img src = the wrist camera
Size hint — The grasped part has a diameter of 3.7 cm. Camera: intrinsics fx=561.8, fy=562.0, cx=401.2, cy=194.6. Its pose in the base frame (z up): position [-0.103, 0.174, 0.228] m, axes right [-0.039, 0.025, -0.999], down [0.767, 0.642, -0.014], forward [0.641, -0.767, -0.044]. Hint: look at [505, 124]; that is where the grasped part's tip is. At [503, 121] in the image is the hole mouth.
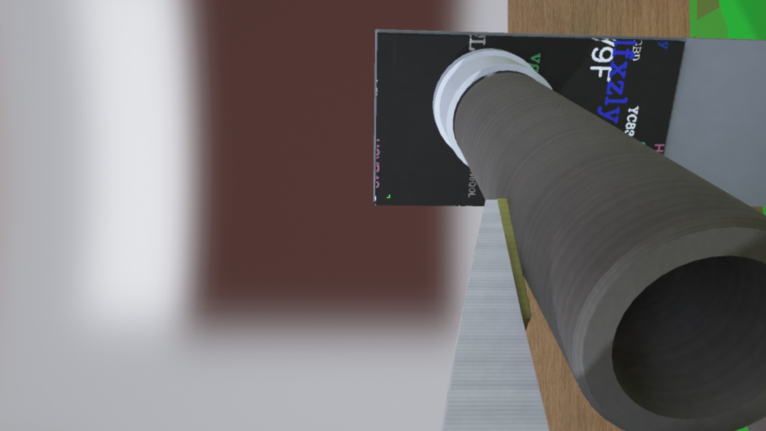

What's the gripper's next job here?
It's lined up and straight, so guide it straight in.

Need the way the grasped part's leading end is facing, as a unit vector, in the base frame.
[0.34, -0.94, 0.00]

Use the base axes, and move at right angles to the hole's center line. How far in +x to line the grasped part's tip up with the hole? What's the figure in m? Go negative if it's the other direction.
0.0000

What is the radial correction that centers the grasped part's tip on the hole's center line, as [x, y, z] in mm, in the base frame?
[0.0, 0.0, 0.0]
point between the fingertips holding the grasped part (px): [585, 214]
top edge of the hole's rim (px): [506, 70]
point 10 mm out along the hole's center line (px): [509, 128]
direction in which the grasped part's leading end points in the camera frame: [-0.04, -0.34, 0.94]
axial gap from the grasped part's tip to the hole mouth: 0.0038 m
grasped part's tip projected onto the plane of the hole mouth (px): [503, 121]
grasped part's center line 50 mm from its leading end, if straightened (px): [543, 165]
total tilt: 0°
